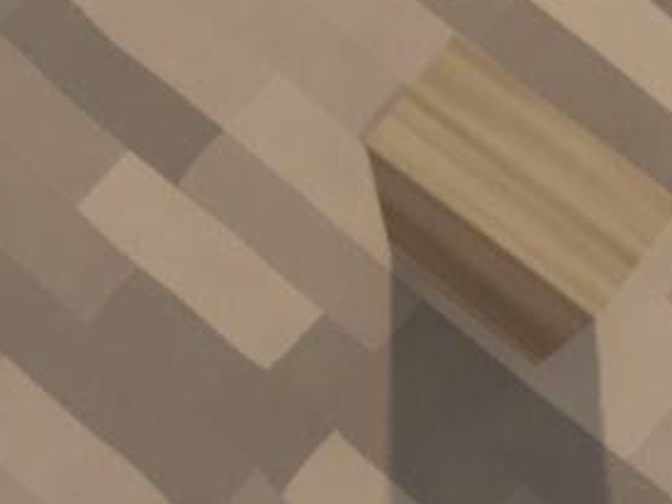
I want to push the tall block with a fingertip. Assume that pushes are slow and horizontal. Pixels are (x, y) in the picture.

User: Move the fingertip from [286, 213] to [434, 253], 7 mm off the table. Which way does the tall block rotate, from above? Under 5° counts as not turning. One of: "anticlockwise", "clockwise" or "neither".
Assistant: neither
